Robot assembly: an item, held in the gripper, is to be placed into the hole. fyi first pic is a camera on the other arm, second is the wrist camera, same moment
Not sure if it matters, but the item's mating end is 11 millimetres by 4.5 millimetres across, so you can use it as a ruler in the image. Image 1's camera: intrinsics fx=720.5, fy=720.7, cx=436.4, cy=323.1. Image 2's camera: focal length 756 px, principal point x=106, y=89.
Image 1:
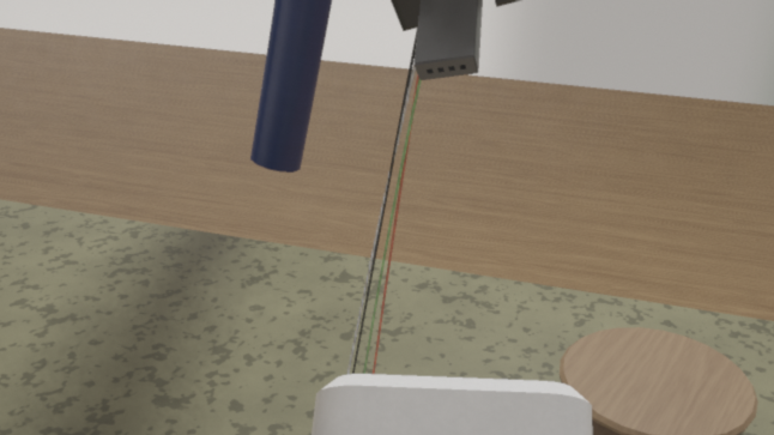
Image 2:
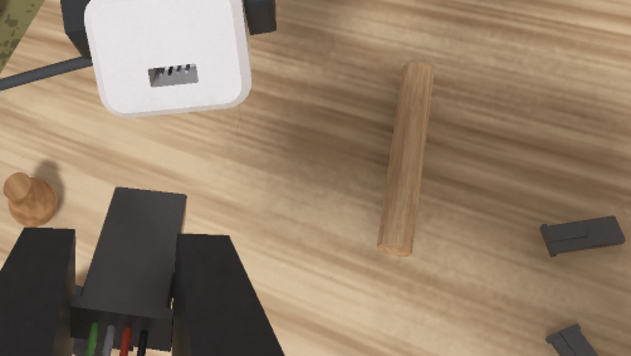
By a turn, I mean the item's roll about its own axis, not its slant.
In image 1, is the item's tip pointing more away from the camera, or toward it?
Toward
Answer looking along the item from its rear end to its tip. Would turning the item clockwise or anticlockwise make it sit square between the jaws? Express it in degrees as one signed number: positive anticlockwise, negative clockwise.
-0.5
